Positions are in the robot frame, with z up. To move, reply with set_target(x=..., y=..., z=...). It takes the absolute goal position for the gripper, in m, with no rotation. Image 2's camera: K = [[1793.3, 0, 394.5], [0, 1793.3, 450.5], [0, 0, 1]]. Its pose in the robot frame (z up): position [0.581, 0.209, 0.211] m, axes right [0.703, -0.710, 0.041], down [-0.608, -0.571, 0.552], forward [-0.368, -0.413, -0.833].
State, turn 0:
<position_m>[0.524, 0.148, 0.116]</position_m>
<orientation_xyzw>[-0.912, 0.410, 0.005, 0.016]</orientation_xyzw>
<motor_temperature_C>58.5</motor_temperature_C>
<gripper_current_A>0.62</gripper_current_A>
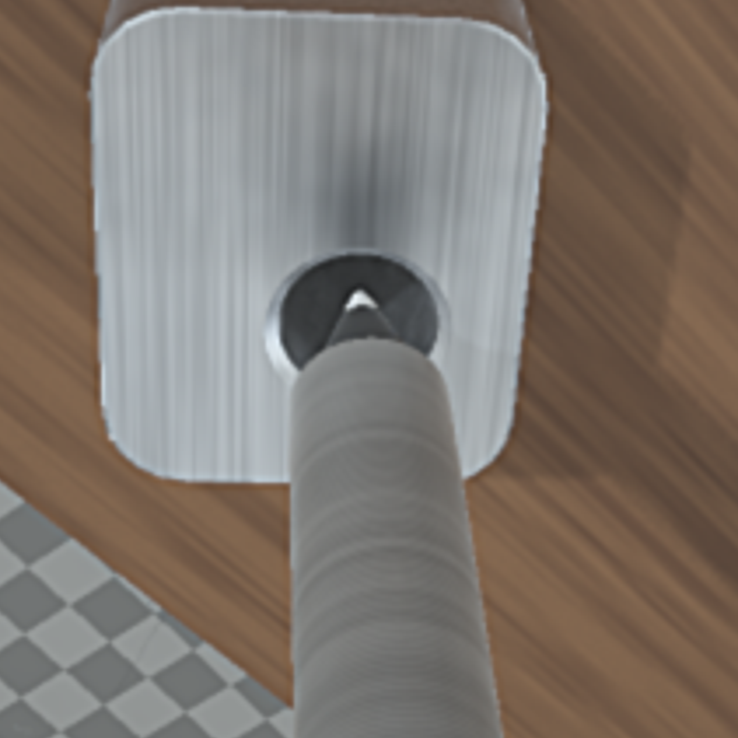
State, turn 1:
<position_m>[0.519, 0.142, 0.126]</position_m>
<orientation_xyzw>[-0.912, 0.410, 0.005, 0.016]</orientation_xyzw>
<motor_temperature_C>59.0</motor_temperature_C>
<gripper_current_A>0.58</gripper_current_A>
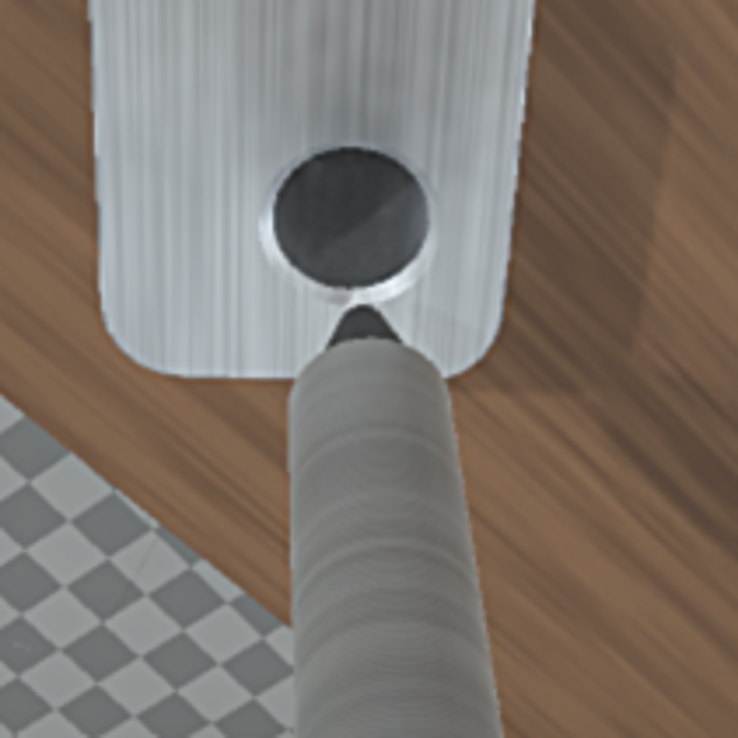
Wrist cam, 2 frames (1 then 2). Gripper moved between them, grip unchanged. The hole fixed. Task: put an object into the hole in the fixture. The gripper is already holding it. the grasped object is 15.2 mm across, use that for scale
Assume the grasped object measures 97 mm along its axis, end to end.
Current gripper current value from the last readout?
0.58 A

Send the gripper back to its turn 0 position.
set_target(x=0.524, y=0.148, z=0.116)
